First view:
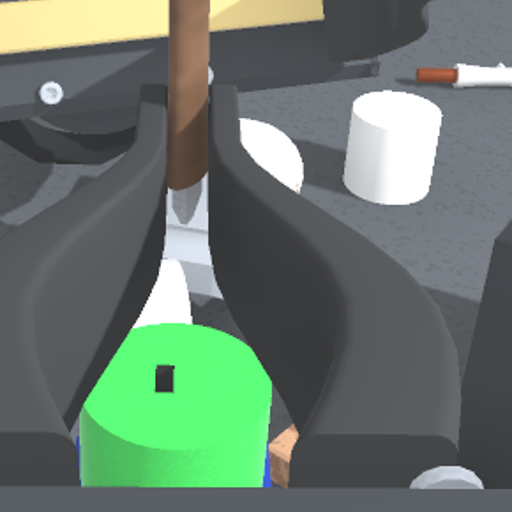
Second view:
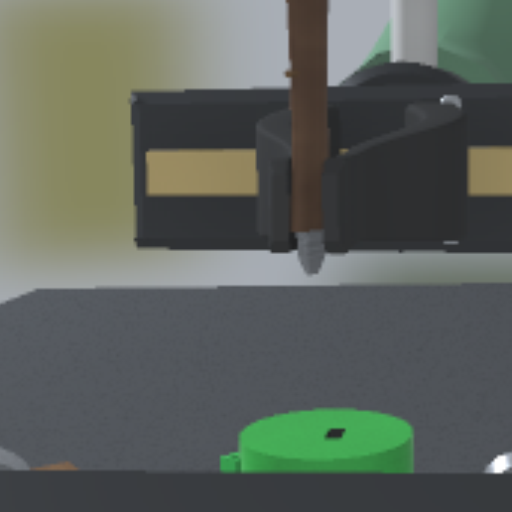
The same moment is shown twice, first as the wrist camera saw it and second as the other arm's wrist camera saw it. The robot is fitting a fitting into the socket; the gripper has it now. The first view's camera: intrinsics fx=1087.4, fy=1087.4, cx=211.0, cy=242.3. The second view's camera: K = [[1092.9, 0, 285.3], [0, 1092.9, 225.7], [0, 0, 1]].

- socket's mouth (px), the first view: (164, 378)
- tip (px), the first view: (187, 220)
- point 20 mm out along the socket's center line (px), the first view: (168, 268)
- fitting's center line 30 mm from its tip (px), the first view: (189, 10)
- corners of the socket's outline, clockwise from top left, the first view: (156, 364), (174, 365), (173, 393), (154, 392)
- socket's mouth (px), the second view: (334, 433)
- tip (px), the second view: (312, 273)
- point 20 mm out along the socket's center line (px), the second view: (330, 314)
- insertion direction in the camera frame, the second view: [0.04, 0.99, 0.10]
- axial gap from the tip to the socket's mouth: 27.0 mm
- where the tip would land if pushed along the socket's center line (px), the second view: (319, 436)
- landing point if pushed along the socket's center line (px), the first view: (180, 372)
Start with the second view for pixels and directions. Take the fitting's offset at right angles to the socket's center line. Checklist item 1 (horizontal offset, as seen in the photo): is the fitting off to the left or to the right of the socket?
Left
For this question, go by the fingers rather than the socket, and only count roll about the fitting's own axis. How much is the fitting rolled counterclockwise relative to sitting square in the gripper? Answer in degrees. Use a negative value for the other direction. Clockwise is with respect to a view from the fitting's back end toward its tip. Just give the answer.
-22
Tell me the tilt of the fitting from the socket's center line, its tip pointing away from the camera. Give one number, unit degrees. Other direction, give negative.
1
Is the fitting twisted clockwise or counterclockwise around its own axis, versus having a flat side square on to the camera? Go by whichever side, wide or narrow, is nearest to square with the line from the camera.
clockwise
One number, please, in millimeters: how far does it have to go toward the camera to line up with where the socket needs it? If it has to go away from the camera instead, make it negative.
-1.1 mm
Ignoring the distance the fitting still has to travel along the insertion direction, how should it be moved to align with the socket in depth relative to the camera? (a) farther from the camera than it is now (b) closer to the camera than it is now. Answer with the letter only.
a
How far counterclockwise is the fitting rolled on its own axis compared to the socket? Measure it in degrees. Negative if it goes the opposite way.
-22
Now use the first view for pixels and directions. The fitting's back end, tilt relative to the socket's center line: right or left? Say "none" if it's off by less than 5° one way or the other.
none
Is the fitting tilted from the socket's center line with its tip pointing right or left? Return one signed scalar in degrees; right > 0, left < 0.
1
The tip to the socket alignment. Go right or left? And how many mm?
left, 2.4 mm
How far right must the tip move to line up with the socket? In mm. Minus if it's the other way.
-2.4
